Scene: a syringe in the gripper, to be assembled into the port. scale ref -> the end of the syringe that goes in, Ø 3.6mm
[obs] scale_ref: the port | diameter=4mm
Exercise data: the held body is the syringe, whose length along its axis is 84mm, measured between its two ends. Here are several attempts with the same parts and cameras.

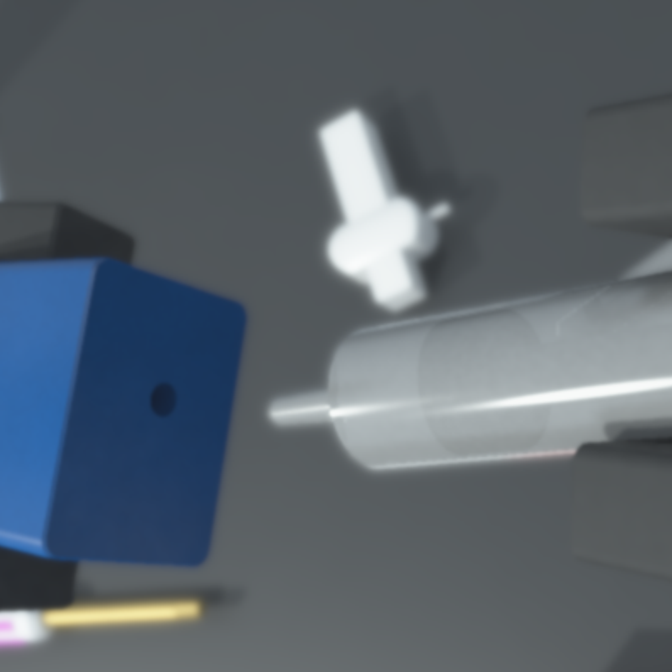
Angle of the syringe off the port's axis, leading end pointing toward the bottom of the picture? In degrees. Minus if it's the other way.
9

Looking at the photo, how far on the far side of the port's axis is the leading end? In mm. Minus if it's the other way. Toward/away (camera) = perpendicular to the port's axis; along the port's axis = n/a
-2.1
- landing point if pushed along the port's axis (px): [149, 399]
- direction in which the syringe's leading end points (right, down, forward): [-0.75, 0.14, 0.64]

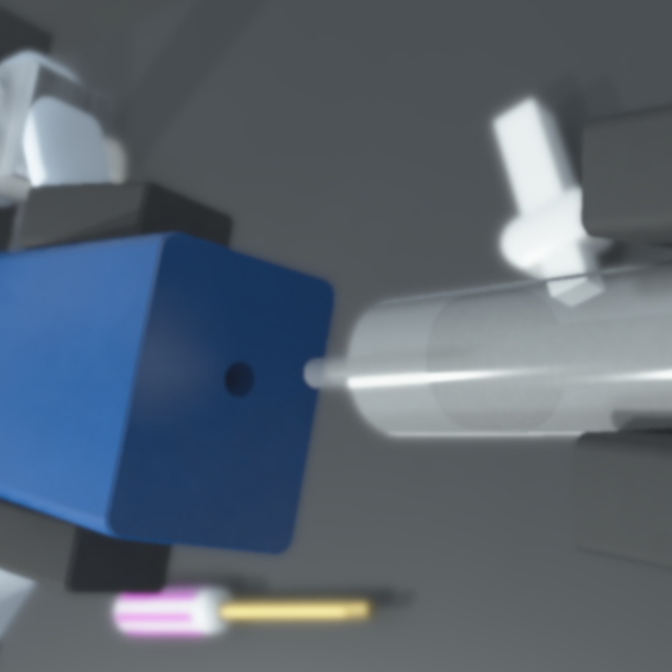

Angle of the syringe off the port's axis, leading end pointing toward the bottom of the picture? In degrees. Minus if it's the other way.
5

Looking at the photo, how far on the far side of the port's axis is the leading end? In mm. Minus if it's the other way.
2.5
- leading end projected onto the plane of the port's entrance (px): [258, 369]
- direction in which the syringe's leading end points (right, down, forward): [-0.66, 0.07, 0.75]

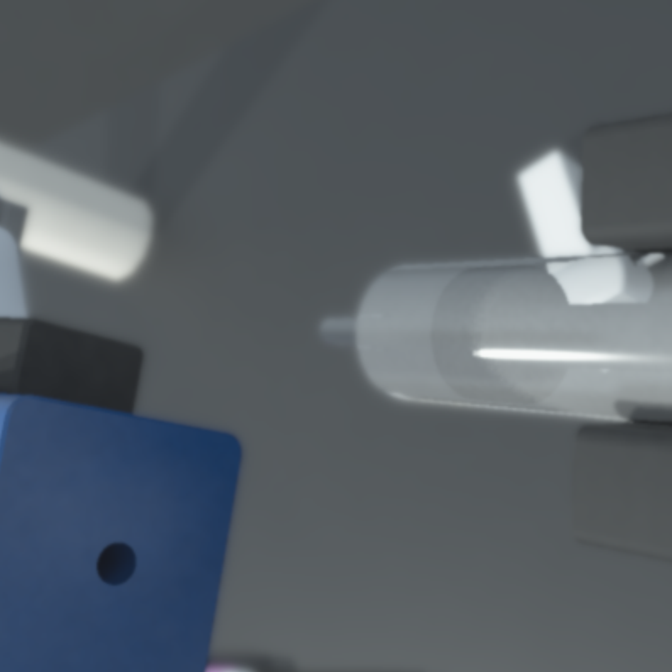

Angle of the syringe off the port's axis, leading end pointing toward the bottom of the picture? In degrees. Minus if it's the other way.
-2

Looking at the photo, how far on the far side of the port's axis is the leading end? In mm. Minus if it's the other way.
21.1
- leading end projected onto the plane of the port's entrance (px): [328, 331]
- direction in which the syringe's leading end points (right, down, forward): [-0.62, -0.02, 0.79]

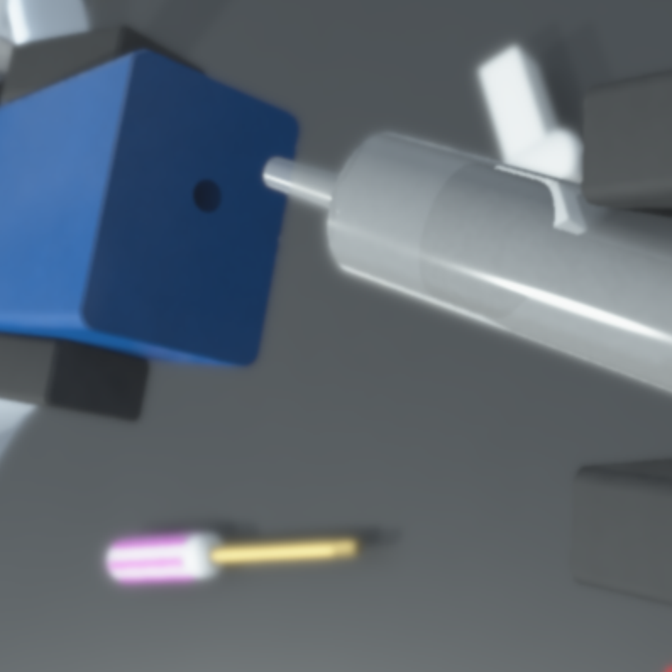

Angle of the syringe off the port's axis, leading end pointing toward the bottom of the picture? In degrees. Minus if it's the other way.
-21

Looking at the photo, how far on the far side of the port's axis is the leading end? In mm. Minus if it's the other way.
-6.6
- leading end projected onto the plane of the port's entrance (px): [157, 192]
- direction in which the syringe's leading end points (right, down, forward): [-0.77, -0.33, 0.55]

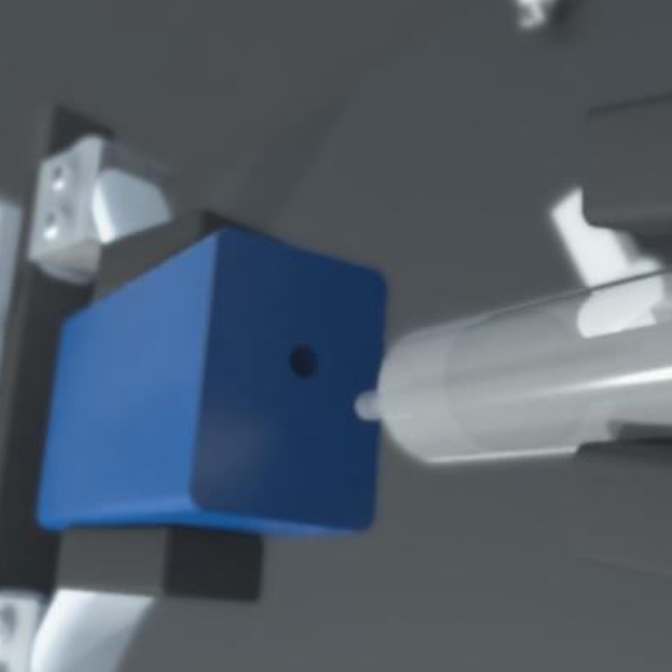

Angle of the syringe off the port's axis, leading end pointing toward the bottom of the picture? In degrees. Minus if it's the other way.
-2
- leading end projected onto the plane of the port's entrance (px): [316, 417]
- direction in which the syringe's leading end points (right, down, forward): [-0.51, 0.14, 0.85]

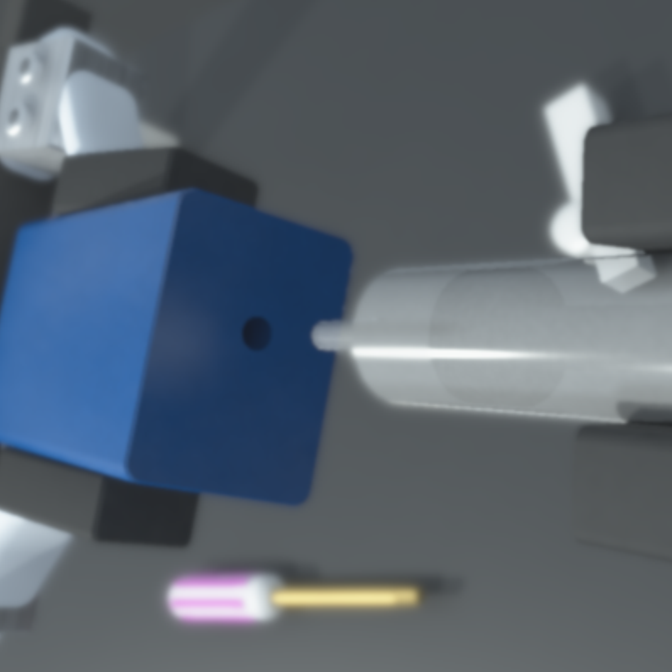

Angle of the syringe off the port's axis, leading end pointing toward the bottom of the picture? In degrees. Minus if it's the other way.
0

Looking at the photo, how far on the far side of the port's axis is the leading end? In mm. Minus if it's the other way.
1.0
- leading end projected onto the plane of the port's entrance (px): [264, 334]
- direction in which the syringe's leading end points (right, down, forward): [-0.64, -0.01, 0.77]

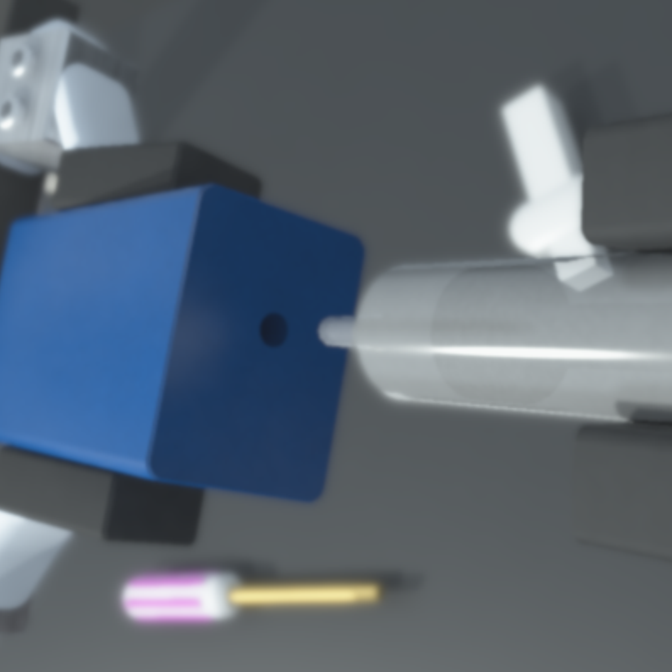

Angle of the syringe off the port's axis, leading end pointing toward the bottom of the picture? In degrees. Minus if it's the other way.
0

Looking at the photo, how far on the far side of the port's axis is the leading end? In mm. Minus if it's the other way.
0.0
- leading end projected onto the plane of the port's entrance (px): [274, 330]
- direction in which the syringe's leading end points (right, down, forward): [-0.62, -0.02, 0.79]
